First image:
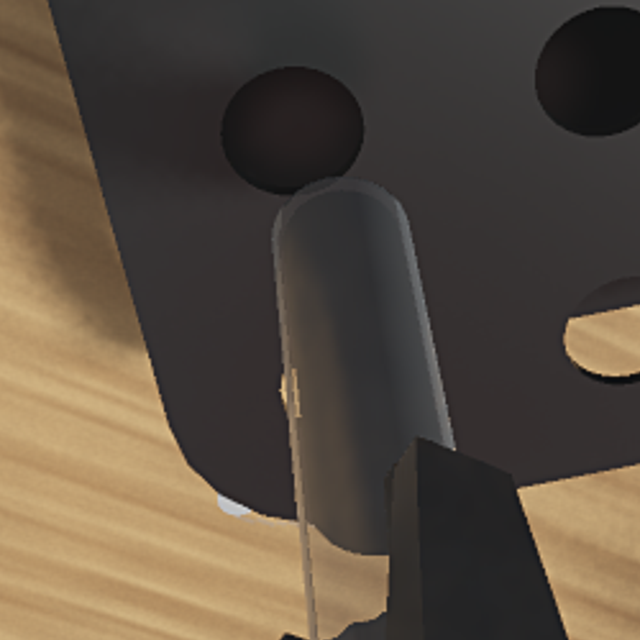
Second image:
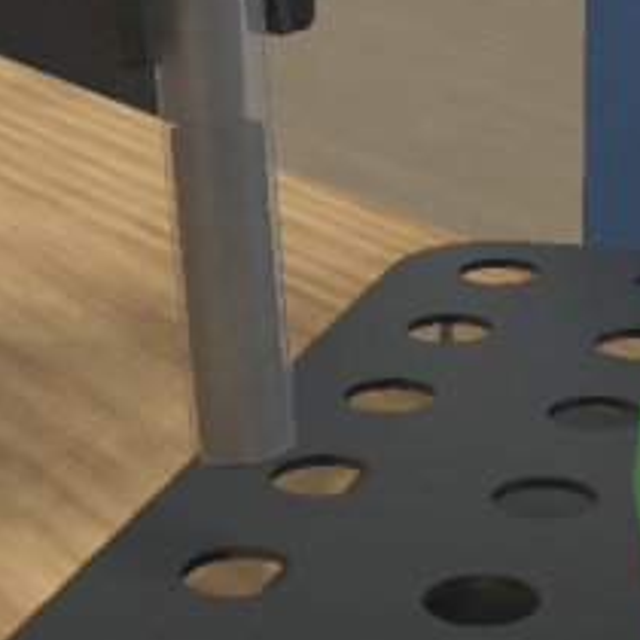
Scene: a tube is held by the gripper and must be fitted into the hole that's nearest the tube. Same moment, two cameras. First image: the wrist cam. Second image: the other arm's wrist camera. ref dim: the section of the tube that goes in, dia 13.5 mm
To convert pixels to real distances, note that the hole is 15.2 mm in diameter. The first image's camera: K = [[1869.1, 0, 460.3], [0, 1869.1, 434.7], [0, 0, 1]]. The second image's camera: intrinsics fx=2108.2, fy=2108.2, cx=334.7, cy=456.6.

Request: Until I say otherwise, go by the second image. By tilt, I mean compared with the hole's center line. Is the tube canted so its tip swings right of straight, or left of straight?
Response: Right

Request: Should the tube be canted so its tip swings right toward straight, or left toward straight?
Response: Left

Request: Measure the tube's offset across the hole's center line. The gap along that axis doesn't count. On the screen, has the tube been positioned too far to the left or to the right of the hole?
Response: It has been positioned too far to the right.

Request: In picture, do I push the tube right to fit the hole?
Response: No

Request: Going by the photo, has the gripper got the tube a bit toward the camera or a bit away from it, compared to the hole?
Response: A bit toward the camera, 3 mm.

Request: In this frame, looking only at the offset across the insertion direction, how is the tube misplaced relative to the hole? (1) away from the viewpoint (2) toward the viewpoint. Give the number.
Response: 2
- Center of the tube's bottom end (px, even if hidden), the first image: (340, 232)
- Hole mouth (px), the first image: (293, 132)
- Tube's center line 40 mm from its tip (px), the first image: (378, 484)
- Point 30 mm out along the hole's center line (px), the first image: (319, 281)
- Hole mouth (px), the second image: (237, 570)
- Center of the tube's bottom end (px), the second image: (244, 450)
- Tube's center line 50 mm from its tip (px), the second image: (211, 65)
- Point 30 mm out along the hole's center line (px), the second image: (225, 359)
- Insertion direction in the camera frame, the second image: [0.03, 0.92, 0.38]
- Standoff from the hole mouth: 18 mm
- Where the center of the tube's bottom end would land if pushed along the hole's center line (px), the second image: (251, 579)
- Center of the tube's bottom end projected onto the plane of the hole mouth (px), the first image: (322, 144)

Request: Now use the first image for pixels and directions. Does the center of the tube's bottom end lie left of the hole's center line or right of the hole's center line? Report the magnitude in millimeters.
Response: Right, 3 mm

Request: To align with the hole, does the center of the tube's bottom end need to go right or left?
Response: Left
